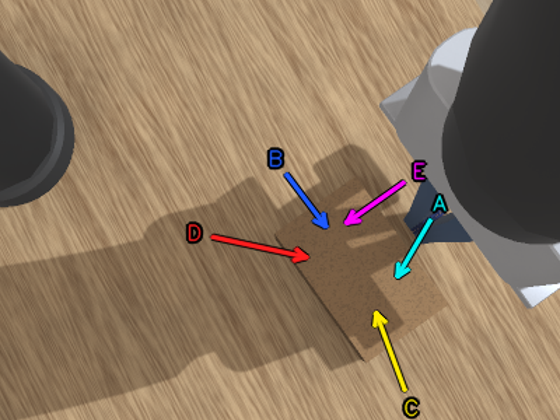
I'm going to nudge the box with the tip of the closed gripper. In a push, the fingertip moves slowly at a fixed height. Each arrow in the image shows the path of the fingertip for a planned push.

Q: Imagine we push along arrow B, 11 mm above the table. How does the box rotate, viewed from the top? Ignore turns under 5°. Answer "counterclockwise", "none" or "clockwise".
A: none
